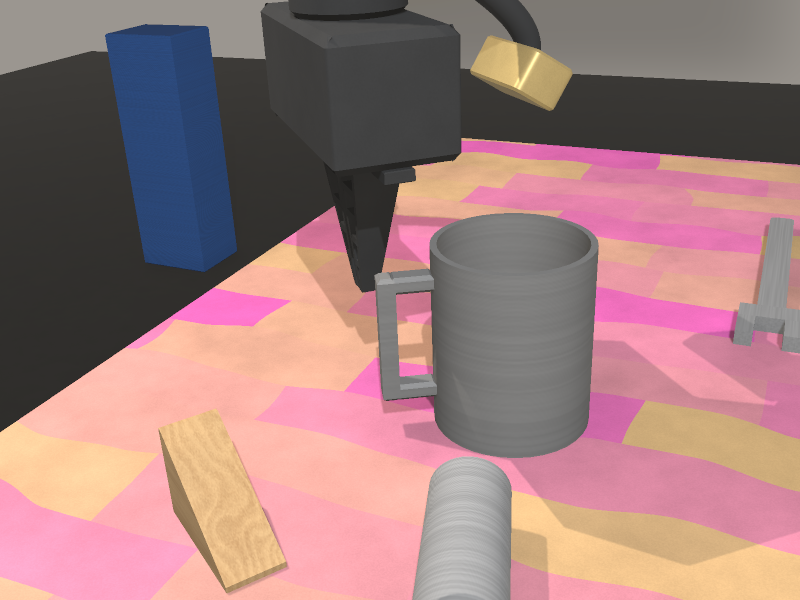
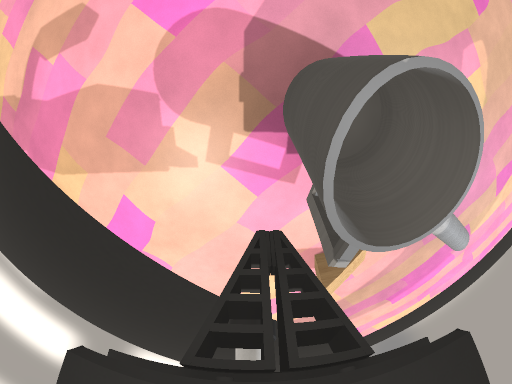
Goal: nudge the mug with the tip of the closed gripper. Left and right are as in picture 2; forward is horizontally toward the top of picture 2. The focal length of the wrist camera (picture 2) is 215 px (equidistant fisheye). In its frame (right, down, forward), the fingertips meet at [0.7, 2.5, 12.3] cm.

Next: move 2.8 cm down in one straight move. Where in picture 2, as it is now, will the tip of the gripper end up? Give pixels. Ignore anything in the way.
[266, 207]

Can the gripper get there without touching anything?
Yes.

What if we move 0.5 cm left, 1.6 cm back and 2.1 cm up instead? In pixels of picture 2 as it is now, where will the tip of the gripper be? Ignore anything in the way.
[260, 282]

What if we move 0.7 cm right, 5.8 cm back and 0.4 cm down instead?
[274, 284]
